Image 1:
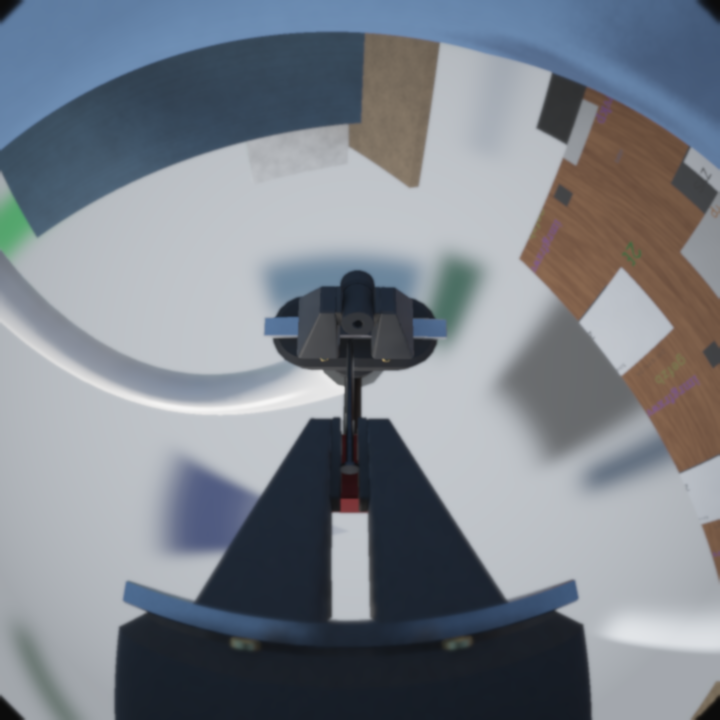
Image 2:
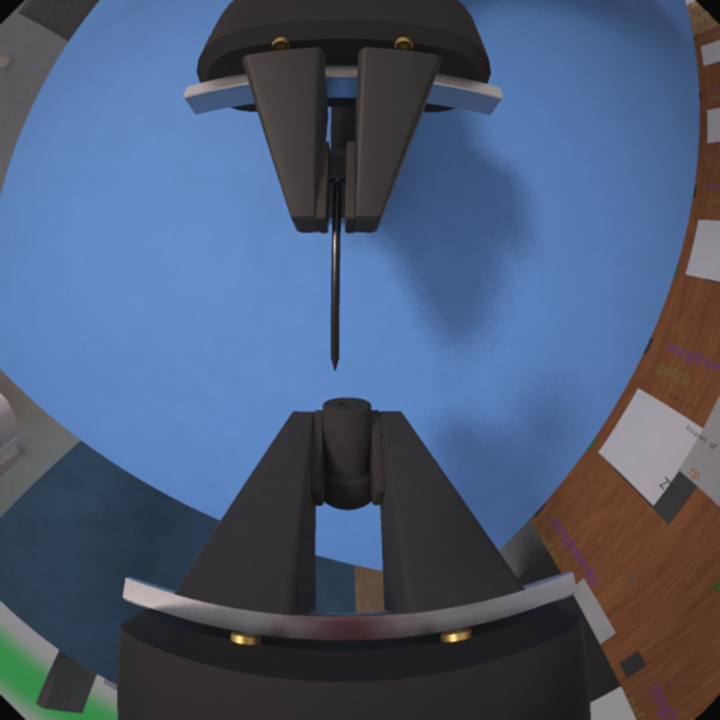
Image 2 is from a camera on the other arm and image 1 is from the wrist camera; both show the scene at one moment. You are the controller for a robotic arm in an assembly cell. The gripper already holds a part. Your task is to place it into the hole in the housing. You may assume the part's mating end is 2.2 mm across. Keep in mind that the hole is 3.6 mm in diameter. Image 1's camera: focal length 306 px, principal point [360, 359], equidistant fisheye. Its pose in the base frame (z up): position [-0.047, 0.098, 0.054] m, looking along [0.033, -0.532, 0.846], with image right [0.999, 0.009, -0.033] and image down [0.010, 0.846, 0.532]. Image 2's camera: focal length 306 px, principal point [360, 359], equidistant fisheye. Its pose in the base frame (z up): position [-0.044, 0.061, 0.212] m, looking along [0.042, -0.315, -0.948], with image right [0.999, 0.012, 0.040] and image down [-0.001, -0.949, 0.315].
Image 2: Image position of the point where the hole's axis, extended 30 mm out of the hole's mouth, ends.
[346, 281]

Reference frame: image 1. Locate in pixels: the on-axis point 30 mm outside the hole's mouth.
[359, 389]

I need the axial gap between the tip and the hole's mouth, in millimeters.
8.1

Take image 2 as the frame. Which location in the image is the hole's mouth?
[346, 403]

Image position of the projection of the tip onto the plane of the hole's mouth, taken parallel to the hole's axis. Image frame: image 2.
[335, 402]

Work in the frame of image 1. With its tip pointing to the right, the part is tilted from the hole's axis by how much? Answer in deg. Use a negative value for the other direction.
-0.2

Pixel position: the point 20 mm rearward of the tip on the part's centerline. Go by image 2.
[335, 289]

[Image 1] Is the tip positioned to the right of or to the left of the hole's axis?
left

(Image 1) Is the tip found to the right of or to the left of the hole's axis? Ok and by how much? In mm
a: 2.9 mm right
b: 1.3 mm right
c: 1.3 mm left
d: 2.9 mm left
d

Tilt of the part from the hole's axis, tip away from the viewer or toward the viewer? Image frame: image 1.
away

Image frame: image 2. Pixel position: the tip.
[335, 371]

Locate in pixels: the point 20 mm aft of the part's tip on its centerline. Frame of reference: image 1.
[349, 380]

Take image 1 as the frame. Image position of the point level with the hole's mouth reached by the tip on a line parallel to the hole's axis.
[350, 323]

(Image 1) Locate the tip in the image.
[350, 338]

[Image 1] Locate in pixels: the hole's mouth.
[358, 324]

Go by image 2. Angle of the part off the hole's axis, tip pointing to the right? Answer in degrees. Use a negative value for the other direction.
-0.3
